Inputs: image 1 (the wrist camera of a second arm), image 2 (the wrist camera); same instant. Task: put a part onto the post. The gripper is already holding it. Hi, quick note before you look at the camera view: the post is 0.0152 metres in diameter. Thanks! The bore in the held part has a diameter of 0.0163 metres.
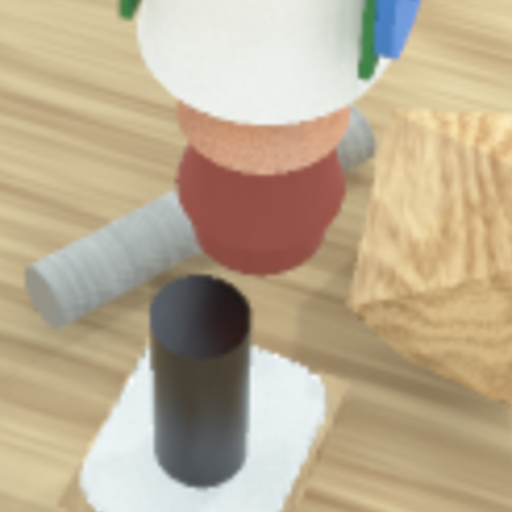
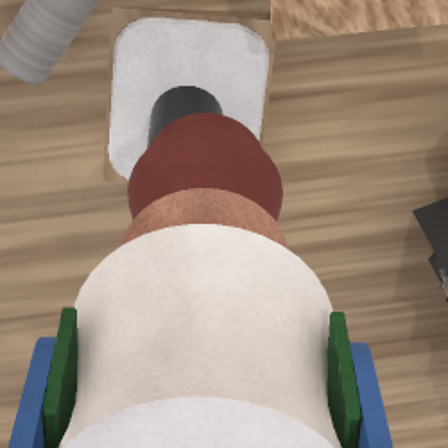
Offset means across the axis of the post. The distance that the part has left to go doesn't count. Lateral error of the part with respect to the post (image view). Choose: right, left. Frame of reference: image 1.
Right

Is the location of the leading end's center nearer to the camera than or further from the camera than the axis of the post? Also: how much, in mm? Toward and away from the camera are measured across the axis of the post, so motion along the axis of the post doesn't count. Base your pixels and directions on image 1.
further, 12.4 mm

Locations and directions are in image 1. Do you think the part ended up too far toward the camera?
No

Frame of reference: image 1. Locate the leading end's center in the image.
x=258, y=222

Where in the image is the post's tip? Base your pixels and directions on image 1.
x=200, y=316

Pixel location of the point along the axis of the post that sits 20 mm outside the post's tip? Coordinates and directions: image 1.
x=200, y=235

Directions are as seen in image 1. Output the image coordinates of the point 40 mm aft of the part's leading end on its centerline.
x=264, y=42

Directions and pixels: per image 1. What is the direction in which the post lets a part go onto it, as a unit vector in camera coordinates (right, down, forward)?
[0.10, 0.65, 0.75]

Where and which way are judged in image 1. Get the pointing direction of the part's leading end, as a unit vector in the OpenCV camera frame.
[0.10, 0.65, 0.75]

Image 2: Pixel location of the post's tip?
x=181, y=216

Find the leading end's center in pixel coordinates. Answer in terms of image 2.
x=205, y=165

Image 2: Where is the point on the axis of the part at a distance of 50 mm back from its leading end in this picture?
x=202, y=372

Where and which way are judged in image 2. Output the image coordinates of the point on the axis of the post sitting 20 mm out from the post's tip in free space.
x=178, y=285

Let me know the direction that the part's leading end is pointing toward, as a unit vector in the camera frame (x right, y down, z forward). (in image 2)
[0.01, -0.42, 0.91]

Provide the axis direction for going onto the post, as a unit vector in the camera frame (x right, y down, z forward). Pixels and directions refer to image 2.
[0.01, -0.42, 0.91]

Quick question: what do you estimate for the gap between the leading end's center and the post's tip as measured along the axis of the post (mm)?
6.8 mm

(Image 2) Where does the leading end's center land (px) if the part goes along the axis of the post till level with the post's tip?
x=205, y=145

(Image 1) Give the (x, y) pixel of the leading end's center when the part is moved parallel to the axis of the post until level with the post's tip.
x=257, y=249

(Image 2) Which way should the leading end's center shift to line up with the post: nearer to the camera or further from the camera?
further

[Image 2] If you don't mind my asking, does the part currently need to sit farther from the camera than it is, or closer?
farther
